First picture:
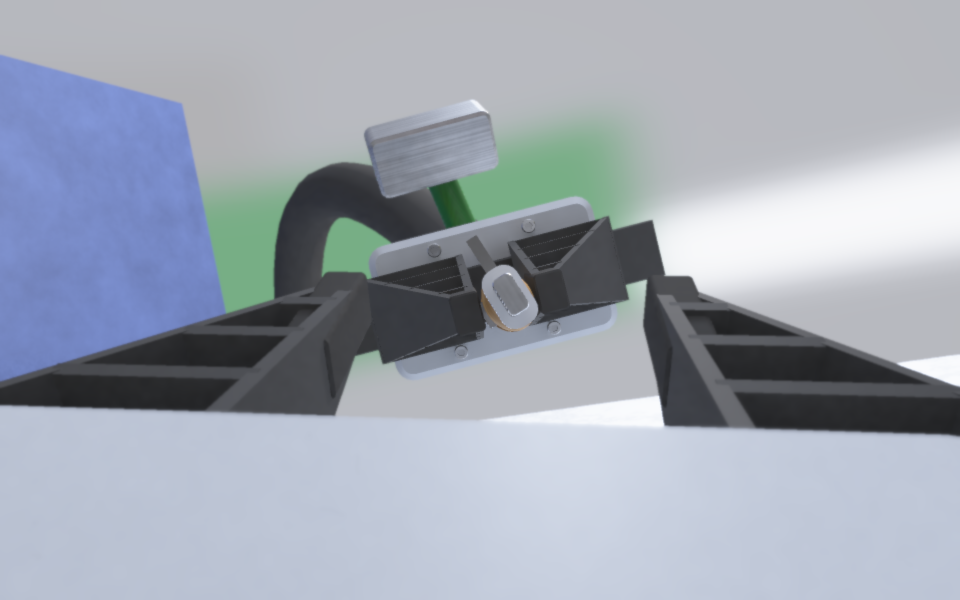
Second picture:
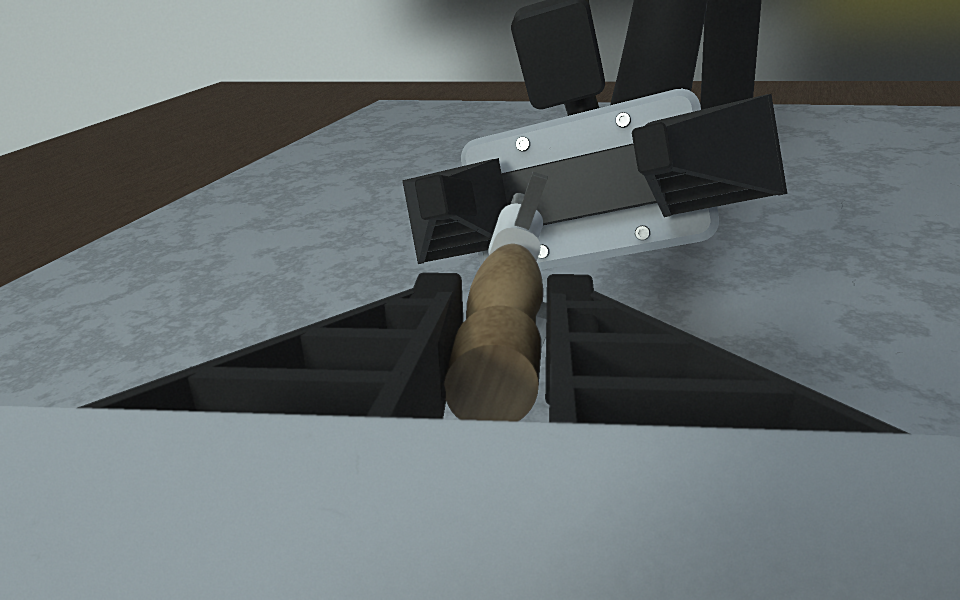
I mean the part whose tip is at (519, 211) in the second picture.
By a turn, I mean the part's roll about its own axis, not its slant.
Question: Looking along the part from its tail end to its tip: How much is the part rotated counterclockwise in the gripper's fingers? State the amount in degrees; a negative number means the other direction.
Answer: -18
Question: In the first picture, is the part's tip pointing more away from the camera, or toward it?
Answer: toward
